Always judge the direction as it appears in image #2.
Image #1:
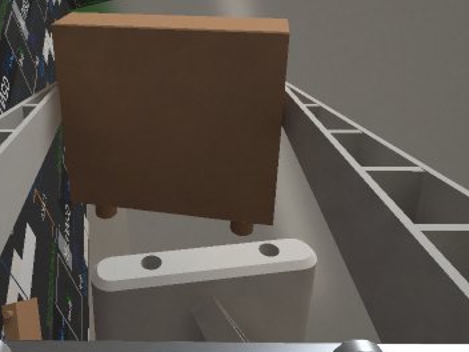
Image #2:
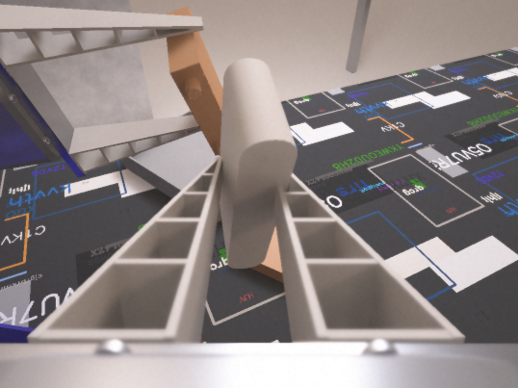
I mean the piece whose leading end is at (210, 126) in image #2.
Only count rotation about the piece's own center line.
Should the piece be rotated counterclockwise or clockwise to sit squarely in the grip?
Clockwise
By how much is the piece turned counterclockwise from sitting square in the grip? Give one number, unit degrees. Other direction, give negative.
11
